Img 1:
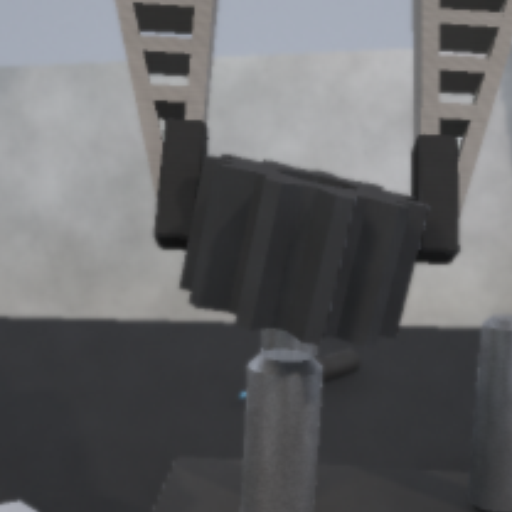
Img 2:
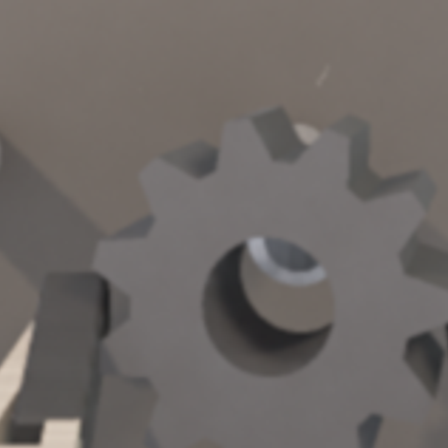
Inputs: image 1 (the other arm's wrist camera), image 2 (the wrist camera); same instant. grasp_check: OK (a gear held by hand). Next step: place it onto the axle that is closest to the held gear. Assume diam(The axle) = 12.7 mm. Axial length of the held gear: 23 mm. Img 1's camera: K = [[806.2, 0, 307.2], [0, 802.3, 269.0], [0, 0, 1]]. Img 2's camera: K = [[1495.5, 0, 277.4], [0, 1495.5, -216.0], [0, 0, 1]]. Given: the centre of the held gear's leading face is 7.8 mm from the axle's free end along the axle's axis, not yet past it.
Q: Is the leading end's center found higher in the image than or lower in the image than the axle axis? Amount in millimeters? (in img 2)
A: 2 mm lower
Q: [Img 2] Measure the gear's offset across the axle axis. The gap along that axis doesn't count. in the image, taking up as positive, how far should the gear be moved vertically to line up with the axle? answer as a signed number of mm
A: +2 mm
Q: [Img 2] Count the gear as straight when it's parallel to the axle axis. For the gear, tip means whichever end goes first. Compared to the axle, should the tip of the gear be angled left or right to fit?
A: Left.
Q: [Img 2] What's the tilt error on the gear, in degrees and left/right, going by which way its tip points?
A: 9° right
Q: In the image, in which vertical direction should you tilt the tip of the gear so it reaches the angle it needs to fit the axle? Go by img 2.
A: Up
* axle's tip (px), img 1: (286, 355)
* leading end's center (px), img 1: (289, 307)
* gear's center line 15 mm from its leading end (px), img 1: (308, 223)
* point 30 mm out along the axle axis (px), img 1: (296, 177)
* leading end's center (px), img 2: (299, 270)
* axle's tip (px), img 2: (298, 236)
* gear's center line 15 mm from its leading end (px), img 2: (279, 293)
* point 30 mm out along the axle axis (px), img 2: (302, 305)
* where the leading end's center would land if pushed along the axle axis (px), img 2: (298, 253)
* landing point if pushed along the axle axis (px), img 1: (286, 352)
